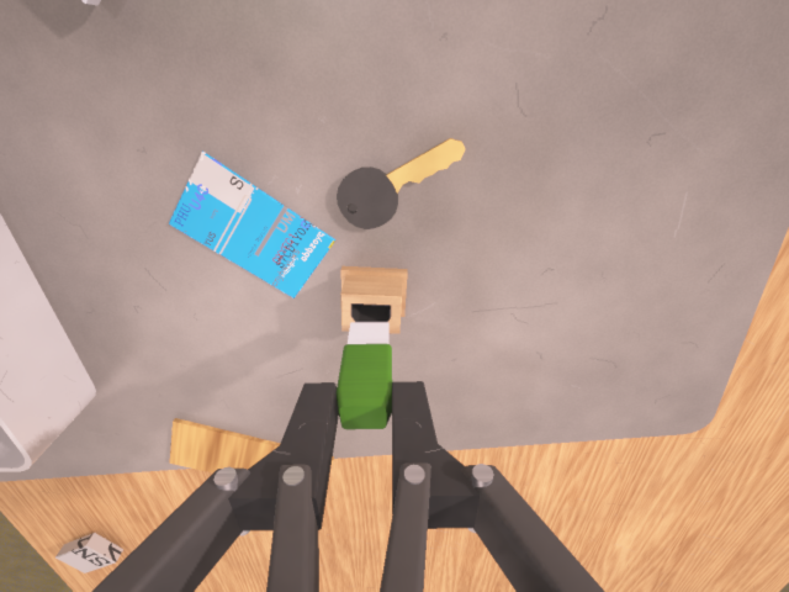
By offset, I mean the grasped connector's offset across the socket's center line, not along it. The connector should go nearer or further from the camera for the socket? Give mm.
Nearer, 4 mm.
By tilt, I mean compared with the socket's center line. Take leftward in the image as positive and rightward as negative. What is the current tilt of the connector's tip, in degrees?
2°
